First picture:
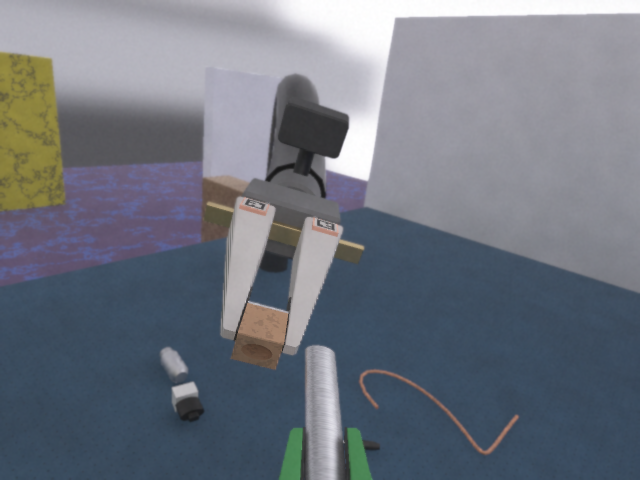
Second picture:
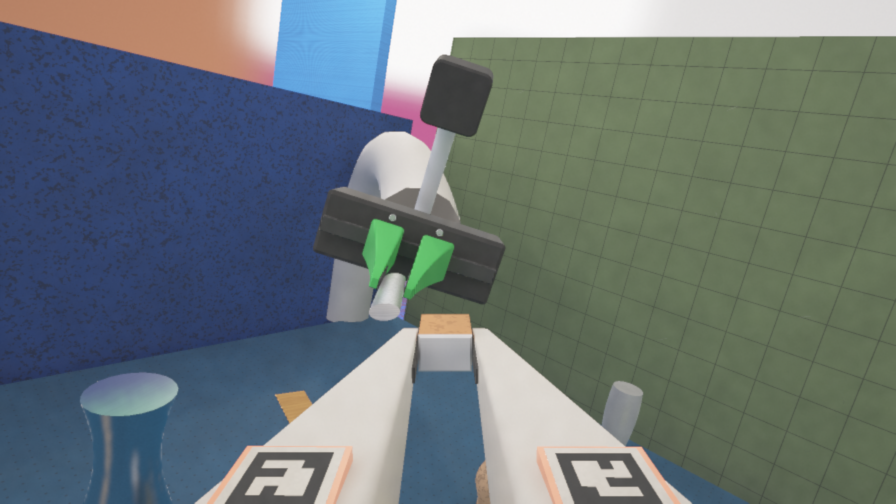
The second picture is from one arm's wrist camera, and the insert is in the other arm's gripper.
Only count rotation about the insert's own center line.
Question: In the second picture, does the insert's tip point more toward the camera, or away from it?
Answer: Toward
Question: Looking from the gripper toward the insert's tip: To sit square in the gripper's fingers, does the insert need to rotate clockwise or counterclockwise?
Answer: Counterclockwise
